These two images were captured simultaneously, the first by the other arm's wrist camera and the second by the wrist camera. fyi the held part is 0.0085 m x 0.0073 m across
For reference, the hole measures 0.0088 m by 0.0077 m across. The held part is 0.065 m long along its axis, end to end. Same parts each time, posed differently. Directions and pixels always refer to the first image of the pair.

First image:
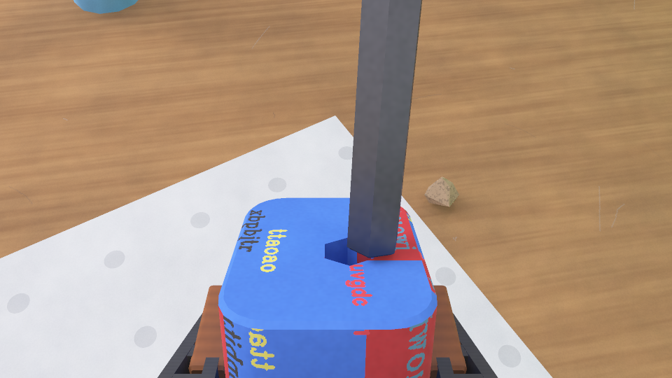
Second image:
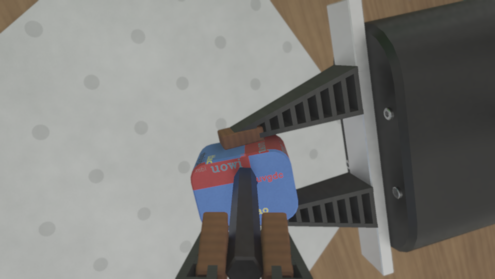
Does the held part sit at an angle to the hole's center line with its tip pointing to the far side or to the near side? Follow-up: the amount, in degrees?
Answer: 1° to the far side
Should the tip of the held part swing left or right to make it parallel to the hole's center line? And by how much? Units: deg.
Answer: 2° right
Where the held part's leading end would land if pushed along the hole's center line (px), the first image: (371, 251)

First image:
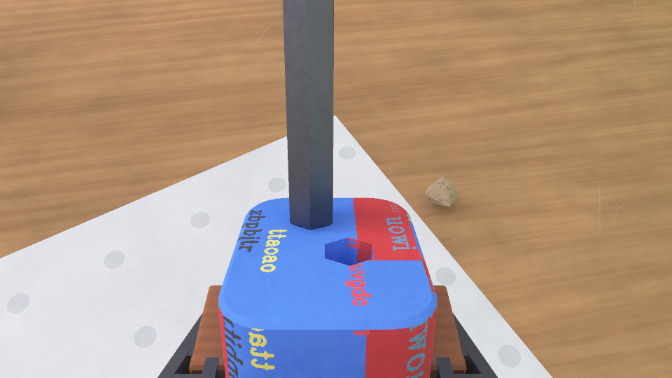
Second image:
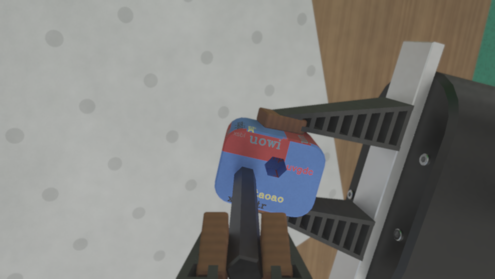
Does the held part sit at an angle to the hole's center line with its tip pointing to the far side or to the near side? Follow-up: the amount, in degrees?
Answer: 0°
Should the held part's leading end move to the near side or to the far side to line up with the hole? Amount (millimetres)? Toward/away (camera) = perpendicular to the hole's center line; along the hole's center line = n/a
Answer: 10.4 mm to the near side
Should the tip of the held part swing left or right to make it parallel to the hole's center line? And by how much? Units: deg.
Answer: 0°
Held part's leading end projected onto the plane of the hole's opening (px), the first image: (311, 221)

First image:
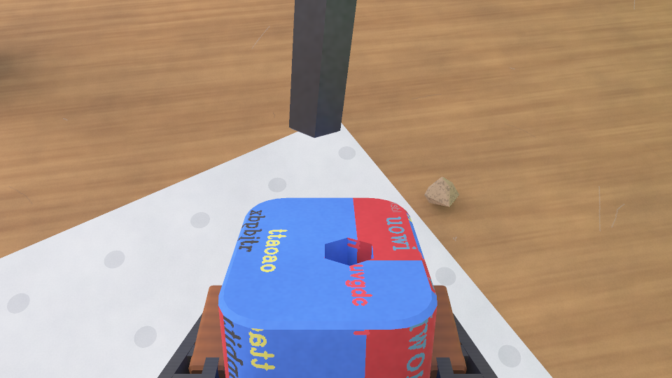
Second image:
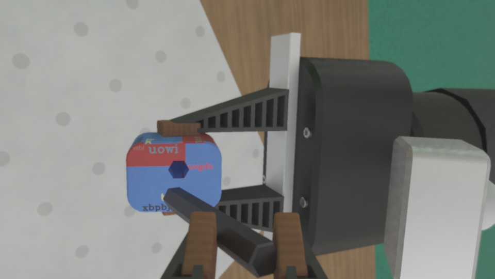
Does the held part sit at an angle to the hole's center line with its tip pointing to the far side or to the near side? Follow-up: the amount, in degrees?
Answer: 18° to the far side
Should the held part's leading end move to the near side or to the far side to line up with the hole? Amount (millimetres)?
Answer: 2.0 mm to the near side
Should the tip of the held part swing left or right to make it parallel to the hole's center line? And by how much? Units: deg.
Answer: 5° right
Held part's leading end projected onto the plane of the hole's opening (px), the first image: (315, 244)
